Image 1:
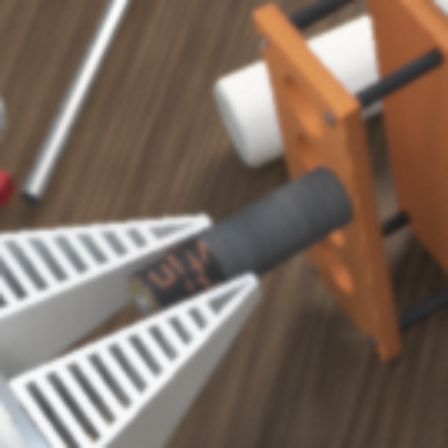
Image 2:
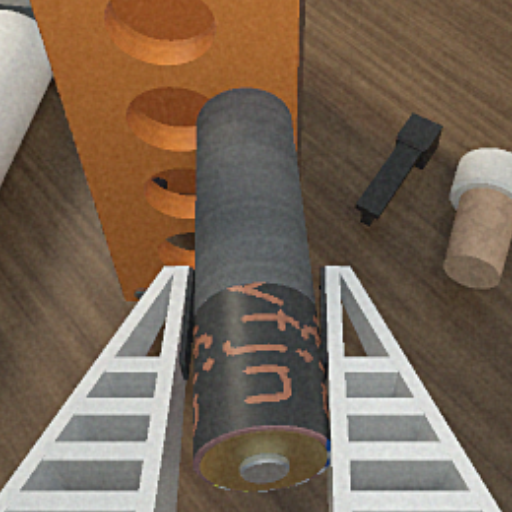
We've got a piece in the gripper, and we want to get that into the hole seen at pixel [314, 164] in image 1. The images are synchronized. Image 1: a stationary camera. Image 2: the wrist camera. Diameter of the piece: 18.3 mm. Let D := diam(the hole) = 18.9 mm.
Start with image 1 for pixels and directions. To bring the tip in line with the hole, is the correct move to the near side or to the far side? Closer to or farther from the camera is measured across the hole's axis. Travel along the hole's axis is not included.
far side

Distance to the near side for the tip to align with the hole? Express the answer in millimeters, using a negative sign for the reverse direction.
-9

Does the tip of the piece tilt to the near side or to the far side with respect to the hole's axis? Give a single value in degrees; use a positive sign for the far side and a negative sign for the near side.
9

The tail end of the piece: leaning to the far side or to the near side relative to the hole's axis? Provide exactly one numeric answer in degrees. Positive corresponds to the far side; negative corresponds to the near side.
-9

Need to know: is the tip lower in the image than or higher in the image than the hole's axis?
lower

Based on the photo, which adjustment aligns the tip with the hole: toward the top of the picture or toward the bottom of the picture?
up

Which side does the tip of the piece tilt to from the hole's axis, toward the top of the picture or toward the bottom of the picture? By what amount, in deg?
0°

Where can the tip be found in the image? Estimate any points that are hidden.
[335, 194]

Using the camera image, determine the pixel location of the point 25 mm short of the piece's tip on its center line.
[264, 235]

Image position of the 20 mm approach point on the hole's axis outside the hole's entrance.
[255, 198]

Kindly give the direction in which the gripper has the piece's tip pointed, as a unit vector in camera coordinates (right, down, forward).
[0.77, -0.53, 0.36]

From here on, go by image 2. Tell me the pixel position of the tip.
[244, 123]

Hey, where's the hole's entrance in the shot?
[175, 120]

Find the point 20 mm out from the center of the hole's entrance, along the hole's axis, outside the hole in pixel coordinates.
[163, 206]

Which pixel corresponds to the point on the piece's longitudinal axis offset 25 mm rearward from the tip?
[250, 223]

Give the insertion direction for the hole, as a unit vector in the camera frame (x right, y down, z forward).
[0.00, -0.74, 0.67]

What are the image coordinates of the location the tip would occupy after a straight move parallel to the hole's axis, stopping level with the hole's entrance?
[244, 117]

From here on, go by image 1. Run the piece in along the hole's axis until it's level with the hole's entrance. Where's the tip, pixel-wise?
[339, 191]

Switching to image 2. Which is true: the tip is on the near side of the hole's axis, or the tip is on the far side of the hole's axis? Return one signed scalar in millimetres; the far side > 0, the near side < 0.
-3

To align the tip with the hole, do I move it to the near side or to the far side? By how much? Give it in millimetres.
3 mm to the far side
